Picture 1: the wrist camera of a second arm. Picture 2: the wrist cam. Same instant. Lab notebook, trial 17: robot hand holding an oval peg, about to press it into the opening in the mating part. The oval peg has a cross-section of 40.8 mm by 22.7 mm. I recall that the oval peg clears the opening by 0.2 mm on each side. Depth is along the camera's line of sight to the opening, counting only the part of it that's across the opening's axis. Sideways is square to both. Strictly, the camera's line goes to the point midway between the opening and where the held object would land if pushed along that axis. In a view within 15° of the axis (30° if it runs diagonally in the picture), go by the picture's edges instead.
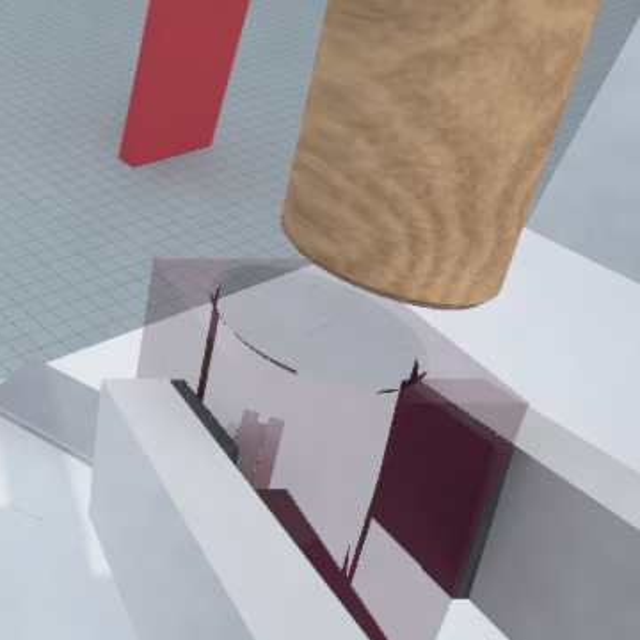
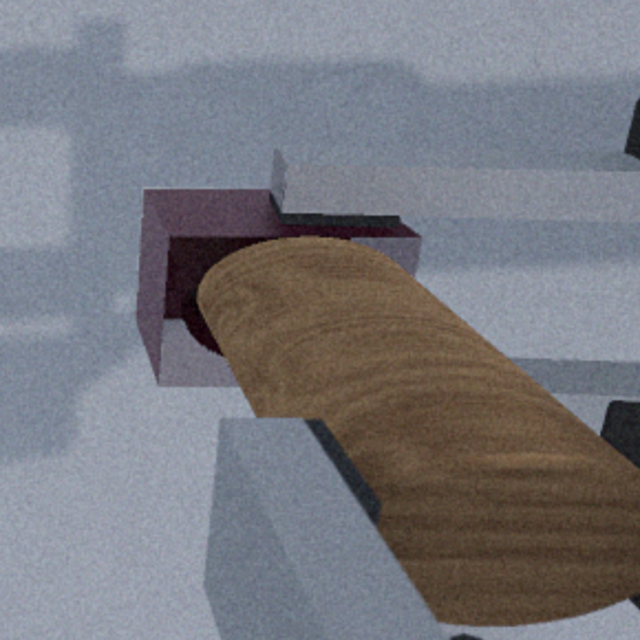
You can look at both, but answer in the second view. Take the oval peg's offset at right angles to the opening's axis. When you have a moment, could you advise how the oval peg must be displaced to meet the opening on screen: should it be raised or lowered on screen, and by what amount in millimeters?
Lowered, 7.0 mm
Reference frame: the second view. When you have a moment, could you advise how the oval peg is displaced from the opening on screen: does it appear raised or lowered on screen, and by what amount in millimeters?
Raised, 7.0 mm
